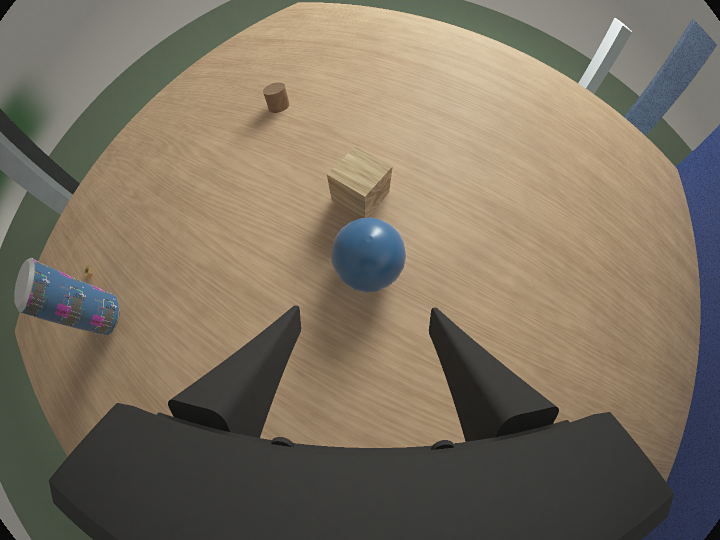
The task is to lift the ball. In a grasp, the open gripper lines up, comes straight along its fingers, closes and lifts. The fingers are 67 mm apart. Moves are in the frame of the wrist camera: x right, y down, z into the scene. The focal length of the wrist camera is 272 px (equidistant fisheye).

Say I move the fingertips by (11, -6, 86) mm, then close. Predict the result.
A finger catches its edge, and pushes it aside.

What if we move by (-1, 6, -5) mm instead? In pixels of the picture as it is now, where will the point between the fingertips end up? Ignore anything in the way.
(362, 333)

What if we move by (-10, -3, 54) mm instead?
(349, 302)

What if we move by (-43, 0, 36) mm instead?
(297, 309)

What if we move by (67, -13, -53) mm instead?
(549, 304)
